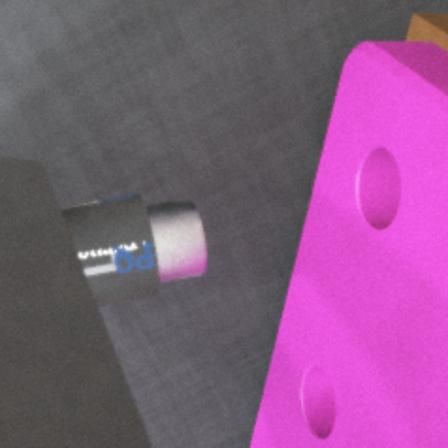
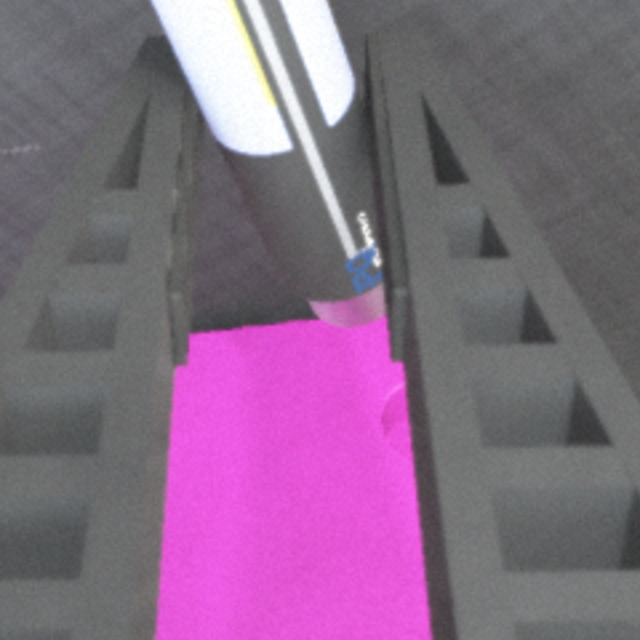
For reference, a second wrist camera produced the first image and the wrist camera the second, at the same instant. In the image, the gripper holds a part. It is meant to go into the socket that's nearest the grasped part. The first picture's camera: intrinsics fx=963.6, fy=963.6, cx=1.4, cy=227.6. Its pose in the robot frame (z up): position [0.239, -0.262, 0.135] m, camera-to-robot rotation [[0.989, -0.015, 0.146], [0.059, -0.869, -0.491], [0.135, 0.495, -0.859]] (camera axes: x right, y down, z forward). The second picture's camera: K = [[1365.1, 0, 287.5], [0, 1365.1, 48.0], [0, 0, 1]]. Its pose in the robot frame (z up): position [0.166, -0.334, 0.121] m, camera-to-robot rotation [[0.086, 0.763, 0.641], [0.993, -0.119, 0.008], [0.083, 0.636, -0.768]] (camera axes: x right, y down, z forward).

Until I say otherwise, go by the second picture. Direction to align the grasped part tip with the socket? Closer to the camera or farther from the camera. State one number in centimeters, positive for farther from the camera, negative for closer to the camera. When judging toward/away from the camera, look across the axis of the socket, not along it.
0.04
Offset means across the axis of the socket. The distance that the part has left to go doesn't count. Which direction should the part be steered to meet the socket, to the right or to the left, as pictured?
It should be steered to the right.
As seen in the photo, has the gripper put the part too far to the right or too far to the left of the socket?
It has put it too far to the left.
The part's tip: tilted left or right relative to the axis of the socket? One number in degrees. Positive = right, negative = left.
12
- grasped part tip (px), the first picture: [196, 236]
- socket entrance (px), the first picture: [377, 188]
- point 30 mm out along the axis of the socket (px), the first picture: [175, 190]
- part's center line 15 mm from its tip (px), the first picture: [93, 254]
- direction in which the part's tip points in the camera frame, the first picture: [0.98, -0.18, 0.02]
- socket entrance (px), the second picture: [428, 417]
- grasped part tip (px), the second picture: [357, 289]
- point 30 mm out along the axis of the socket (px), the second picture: [422, 257]
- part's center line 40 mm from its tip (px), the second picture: [250, 24]
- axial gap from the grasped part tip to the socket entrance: 2.56 cm
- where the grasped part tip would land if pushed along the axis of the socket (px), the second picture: [368, 422]
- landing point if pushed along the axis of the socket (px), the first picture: [363, 233]
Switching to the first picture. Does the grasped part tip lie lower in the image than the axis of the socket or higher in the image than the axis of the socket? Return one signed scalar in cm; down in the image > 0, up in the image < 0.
0.64
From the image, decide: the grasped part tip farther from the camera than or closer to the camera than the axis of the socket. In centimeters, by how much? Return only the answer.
farther, 0.39 cm
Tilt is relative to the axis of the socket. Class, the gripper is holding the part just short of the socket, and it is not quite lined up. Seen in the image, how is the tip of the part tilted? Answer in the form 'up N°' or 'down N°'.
up 9°
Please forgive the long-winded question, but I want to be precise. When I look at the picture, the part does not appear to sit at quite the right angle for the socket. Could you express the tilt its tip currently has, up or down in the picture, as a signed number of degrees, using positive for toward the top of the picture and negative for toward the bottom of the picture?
+9°
